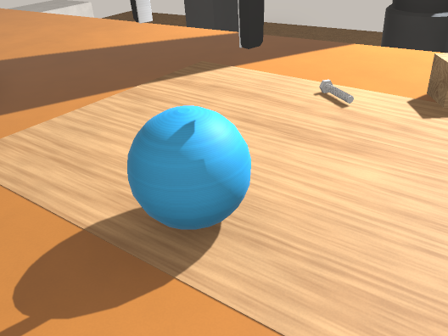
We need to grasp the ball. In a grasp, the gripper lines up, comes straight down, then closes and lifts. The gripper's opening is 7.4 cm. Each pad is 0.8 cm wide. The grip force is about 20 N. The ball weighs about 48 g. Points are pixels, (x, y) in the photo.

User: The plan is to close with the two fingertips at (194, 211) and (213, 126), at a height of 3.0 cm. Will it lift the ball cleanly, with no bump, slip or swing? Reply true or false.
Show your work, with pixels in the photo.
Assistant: Way in: clear.
The fingers overlap it by 2.3 cm from their tips.
Width at the pads: 5.1 cm
Once gripped, the pads press on it about 10° from head-on.
Weight: about 48 g
Center of mass: (190, 168), 0.7 cm horizontally from the middle of where it's gripped
The pads can hold that.
Answer: true
